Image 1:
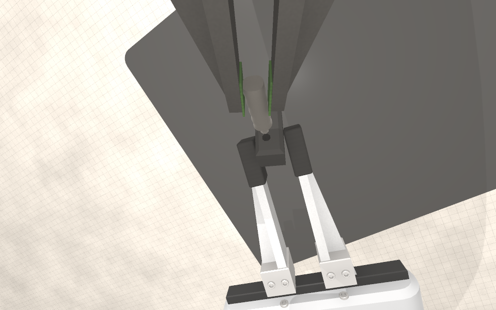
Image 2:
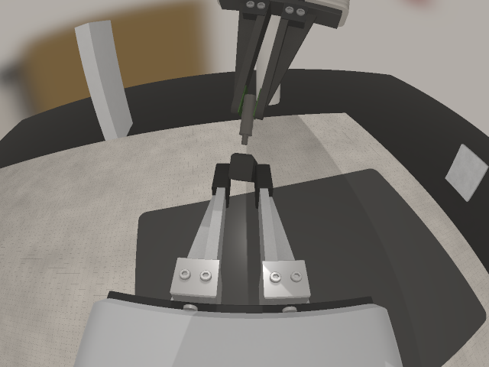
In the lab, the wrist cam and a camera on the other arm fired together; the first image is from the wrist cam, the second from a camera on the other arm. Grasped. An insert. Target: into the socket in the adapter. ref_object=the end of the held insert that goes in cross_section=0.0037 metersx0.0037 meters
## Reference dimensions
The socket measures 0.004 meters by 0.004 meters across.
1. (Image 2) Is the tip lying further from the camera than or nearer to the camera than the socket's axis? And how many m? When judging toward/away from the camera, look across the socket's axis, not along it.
0.0000 m

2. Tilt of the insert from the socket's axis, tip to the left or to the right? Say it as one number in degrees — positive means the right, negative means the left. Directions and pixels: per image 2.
+0.1

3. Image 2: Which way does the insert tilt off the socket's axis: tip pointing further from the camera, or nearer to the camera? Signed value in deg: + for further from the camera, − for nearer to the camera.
0.0

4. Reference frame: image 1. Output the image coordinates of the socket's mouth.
[266, 137]

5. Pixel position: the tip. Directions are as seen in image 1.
[264, 130]

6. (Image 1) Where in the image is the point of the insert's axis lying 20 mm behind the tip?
[258, 105]

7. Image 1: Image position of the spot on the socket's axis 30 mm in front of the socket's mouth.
[256, 100]

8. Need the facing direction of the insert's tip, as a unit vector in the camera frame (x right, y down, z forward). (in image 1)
[0.19, 0.41, 0.89]

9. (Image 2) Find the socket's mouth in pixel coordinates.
[242, 154]

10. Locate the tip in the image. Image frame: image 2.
[244, 144]

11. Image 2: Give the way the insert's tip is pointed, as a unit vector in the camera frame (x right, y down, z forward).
[-0.12, 0.99, -0.01]

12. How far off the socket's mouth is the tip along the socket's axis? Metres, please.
0.0067 m

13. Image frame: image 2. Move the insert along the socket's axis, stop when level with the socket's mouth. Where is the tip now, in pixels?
[242, 154]

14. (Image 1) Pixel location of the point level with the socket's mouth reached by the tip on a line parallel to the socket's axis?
[266, 137]

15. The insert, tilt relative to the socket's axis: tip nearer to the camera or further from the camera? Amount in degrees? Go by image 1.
0.0°
